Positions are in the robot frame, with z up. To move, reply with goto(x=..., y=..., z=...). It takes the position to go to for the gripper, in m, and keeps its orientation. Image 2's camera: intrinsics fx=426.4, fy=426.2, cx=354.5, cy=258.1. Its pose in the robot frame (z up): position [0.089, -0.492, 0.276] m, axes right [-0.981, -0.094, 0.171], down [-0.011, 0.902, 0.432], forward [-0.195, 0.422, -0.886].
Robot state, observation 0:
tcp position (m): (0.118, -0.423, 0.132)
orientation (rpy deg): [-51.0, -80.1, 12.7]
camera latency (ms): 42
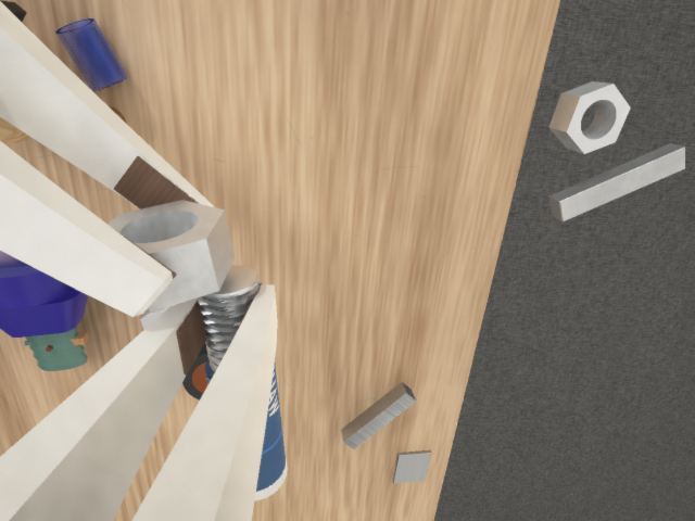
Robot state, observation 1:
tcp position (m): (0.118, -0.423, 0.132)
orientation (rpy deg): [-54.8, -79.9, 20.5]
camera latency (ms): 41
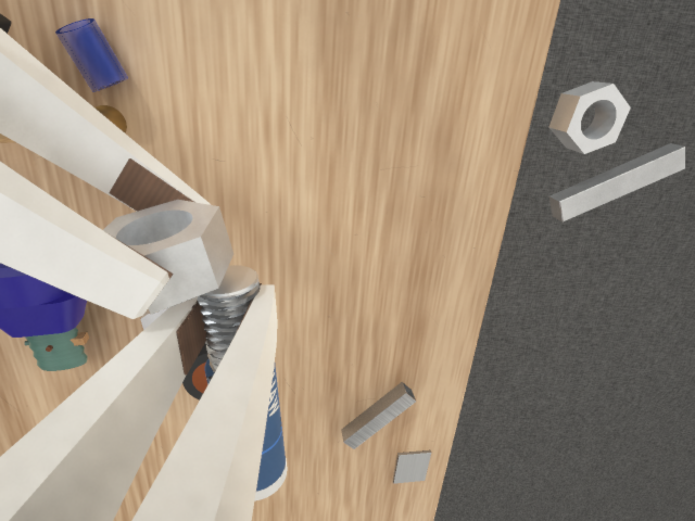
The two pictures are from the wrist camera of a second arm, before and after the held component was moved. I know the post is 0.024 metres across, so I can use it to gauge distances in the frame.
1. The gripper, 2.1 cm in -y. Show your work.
Now at (0.118, -0.423, 0.132)
Move by (0.000, -0.021, 0.000)
x: 0.118 + 0.000 = 0.118
y: -0.423 - 0.021 = -0.444
z: 0.132 + 0.000 = 0.132
Answer: goto(x=0.118, y=-0.444, z=0.132)
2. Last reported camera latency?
41 ms
